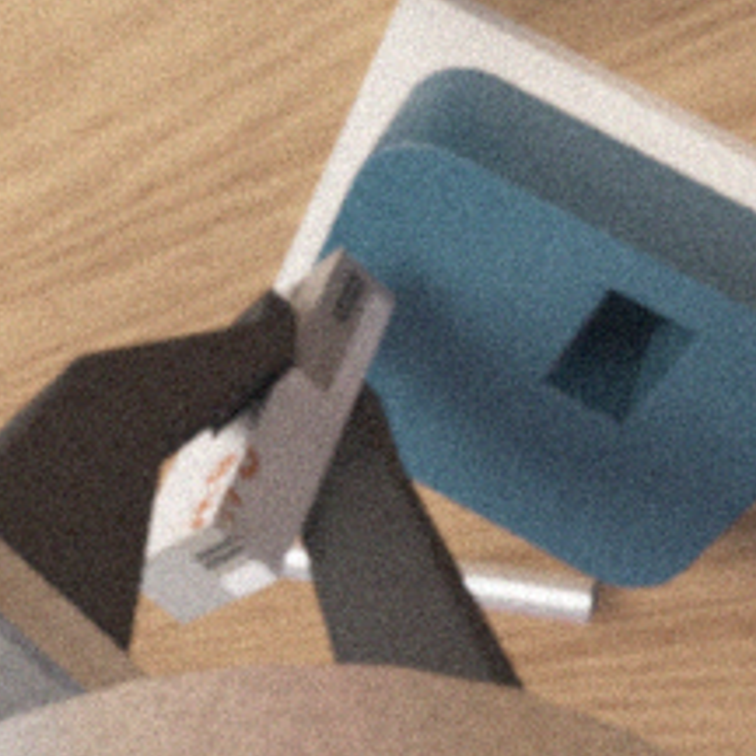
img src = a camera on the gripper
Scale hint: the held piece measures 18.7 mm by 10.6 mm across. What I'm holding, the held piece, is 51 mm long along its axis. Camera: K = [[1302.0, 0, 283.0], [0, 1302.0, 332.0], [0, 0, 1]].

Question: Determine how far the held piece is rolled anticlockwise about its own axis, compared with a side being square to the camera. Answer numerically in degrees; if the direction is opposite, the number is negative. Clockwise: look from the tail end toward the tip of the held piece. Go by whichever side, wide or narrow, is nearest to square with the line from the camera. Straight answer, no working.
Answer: -23
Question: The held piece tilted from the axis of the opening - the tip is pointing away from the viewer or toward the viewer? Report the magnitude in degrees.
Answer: 1 degree toward
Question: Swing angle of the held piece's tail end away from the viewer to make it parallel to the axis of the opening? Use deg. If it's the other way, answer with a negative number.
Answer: -1
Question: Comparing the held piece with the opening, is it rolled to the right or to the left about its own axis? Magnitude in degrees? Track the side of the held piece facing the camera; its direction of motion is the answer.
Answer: 23 degrees right
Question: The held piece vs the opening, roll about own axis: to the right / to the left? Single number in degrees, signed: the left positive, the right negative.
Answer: -23
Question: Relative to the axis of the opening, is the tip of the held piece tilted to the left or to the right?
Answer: left
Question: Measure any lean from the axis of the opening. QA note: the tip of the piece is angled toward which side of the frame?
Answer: Left
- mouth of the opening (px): (617, 362)
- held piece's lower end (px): (326, 300)
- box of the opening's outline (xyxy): [542, 290, 698, 429]
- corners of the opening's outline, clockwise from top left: (610, 290), (698, 337), (622, 429), (542, 386)
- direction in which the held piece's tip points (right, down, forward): [0.32, -0.64, 0.70]
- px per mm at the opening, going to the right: 7.2
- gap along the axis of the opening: 9.6 mm
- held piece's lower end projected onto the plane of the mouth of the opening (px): (349, 262)
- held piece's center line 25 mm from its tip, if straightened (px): (258, 413)
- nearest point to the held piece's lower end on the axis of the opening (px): (603, 406)
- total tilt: 4 degrees
